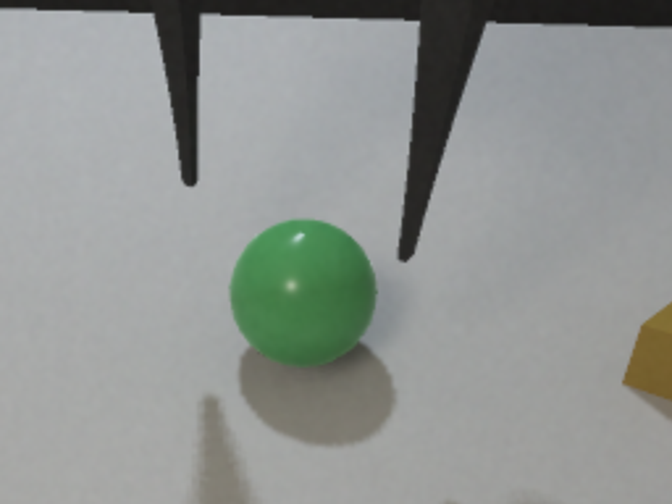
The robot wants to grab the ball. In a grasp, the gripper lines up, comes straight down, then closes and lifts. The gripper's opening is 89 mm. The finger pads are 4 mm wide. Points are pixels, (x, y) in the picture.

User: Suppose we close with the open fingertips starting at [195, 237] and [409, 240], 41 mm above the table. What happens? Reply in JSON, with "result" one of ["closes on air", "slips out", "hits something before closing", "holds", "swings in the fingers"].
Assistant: {"result": "slips out"}
